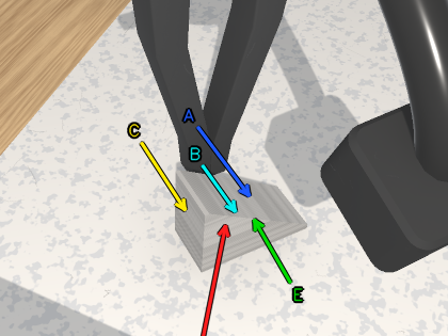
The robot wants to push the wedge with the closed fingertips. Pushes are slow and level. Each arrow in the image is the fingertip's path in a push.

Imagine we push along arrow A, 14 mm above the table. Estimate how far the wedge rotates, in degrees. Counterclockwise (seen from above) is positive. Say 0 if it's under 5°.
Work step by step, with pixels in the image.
The push goes from (198, 127) to (248, 195).
In the image, it goes mostly down.
The center of mass is at (227, 216).
The push's line passes right of the center of mass.
Pushing down, right of the center of mass, turns it clockwise.
Answer: -20
